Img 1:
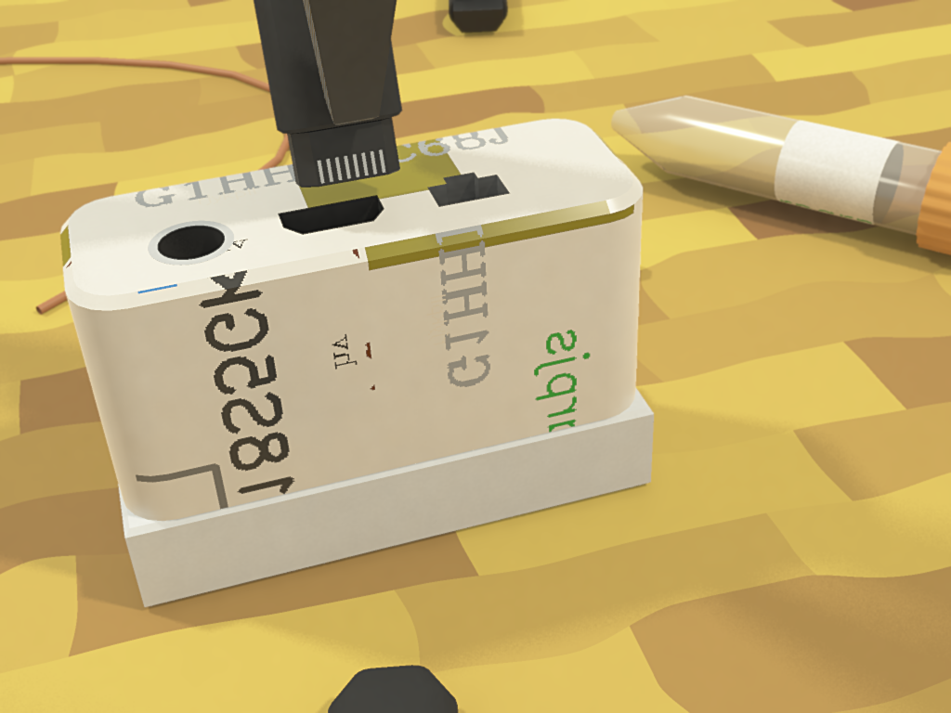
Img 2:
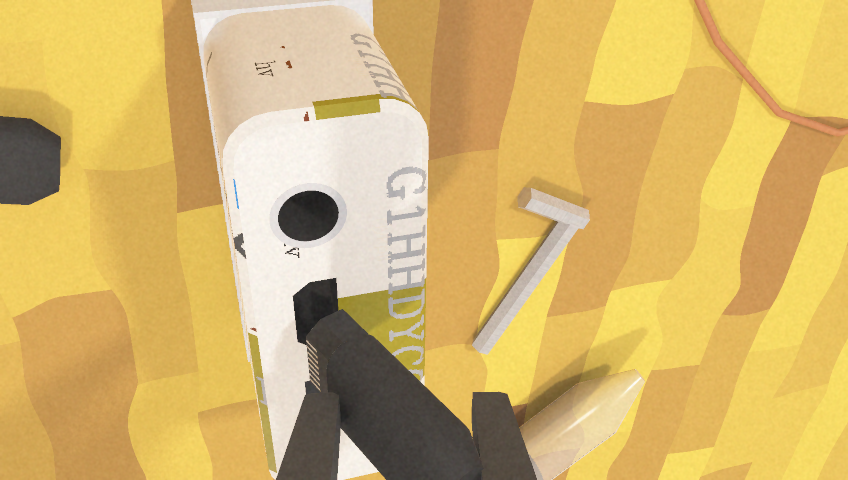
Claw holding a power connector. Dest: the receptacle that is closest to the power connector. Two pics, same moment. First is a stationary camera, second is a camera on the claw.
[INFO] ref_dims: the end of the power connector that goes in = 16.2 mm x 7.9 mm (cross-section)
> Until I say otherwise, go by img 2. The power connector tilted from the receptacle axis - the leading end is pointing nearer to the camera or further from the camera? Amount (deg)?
3 deg nearer

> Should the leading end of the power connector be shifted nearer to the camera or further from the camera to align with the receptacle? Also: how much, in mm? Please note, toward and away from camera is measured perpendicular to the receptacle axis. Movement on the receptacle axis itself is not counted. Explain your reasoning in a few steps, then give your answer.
Img 2: leading end at (325, 349), receptacle at (316, 315)
Img 1: leading end at (349, 178), receptacle at (333, 215)
Let g be the gap along the axis, d the offset away from img 2's camera, and s the offset to the right in img 2
s ≈ -0.1 mm
In img 2 it looks 6.4 mm out along the axis: 0.67 g + 0.75 d = 6.4
In img 1 it looks 3.3 mm across the axis (right is positive): 0.96 d - 0.28 s = 3.3
Solving: g = 5.7 mm, d = 3.4 mm
Answer: 3.4 mm nearer

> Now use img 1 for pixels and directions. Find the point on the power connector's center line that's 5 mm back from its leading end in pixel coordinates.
(344, 147)

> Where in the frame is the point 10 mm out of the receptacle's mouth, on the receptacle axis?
(326, 159)

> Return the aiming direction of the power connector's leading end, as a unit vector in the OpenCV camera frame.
[0.14, 0.96, 0.26]

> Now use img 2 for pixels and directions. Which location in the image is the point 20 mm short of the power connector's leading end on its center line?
(389, 416)

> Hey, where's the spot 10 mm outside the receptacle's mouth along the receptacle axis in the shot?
(326, 351)

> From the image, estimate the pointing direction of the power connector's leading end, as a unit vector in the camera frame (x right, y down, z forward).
[-0.61, -0.48, 0.63]

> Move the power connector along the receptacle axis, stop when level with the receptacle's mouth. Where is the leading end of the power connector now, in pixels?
(320, 328)

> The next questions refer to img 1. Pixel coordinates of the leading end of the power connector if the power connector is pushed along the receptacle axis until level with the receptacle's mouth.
(353, 210)

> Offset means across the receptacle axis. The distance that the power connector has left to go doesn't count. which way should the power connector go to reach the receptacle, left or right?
left

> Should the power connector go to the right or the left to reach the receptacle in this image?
The left

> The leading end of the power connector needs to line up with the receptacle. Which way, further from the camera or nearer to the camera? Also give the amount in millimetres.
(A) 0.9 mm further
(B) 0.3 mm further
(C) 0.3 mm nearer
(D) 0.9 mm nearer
D

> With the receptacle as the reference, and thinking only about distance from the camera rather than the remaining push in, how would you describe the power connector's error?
Further from the camera than the target
